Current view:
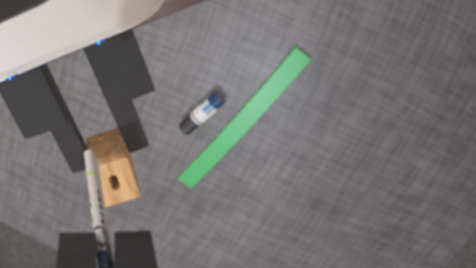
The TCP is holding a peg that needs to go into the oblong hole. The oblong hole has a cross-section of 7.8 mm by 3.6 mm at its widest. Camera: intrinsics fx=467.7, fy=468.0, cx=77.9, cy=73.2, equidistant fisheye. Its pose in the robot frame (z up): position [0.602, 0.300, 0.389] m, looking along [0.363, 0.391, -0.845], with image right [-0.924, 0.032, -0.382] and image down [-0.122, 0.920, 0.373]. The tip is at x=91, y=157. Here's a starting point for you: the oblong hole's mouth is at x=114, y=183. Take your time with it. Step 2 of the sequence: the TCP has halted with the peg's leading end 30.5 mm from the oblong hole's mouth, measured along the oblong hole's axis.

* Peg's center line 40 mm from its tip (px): x=104, y=251
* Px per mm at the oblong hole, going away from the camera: 2.0
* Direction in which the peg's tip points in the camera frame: [-0.06, -0.47, 0.88]
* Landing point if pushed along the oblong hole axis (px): x=88, y=116
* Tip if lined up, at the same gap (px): x=121, y=229
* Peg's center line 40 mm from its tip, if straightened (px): x=96, y=238
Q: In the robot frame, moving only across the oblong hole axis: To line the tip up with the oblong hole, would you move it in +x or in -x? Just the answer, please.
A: -x
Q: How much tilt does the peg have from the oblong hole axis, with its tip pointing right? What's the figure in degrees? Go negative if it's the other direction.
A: -2.0
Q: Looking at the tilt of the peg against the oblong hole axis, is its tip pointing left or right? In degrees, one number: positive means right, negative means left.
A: -2.0
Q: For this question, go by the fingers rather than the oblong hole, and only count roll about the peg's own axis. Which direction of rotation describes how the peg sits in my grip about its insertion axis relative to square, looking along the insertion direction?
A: Counterclockwise
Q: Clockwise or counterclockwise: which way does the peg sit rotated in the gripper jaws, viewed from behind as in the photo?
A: Counterclockwise
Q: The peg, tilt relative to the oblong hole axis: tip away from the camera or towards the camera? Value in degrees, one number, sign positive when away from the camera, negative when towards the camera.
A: -7.5
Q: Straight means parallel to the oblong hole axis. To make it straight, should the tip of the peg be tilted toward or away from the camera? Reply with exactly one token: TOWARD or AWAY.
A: AWAY
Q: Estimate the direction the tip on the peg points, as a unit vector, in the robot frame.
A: [0.43, -0.09, -0.90]
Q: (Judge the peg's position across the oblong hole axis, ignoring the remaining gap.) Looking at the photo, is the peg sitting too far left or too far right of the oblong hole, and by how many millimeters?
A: Too far left, 8 mm
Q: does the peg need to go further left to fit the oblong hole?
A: no
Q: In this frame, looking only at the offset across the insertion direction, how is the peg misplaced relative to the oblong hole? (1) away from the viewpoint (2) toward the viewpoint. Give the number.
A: 2
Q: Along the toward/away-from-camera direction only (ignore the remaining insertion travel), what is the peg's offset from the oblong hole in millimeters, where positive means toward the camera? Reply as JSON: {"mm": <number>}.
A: {"mm": 32}
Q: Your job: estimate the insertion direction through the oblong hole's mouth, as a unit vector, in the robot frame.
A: [0.39, 0.04, -0.92]
